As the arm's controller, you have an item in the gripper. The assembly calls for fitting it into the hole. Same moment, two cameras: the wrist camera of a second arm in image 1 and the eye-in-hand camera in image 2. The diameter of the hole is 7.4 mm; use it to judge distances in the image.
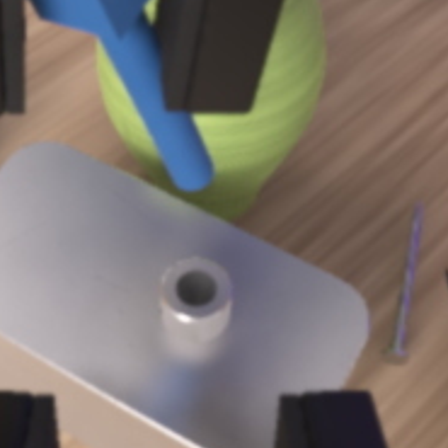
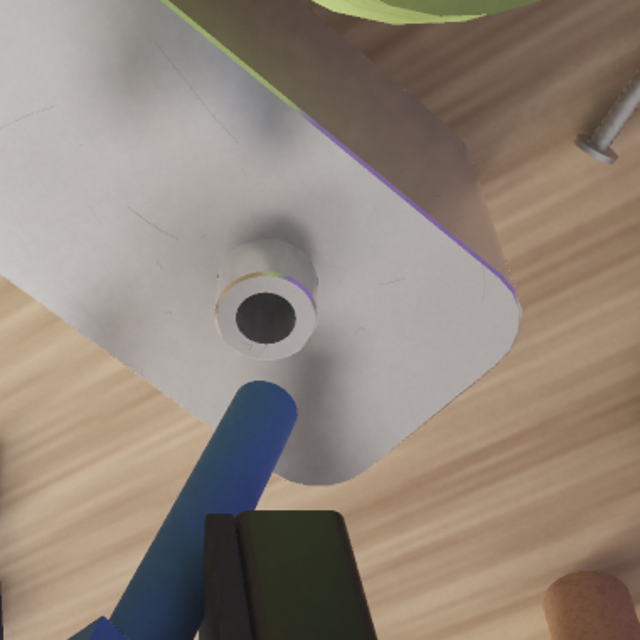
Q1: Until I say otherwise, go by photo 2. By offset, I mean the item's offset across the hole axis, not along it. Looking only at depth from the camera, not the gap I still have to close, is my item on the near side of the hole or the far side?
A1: It's on the near side.
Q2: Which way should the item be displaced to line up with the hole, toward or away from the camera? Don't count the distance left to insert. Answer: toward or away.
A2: away
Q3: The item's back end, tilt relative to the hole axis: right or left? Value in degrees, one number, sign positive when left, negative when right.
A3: 15
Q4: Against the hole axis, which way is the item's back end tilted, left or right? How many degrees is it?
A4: Left, 15 degrees
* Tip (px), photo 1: (193, 171)
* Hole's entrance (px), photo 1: (196, 288)
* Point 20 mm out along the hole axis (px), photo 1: (197, 228)
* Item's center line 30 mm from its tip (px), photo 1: (131, 44)
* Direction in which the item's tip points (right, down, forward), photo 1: [0.28, 0.45, 0.85]
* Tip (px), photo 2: (265, 408)
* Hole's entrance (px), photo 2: (265, 318)
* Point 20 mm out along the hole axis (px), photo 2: (262, 412)
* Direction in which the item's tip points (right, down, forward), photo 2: [0.39, -0.48, 0.79]
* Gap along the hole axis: 27 mm
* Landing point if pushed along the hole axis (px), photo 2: (270, 278)
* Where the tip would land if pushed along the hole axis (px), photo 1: (193, 260)
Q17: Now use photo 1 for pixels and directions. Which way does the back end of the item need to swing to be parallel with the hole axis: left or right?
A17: Right
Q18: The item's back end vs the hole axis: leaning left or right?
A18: Left
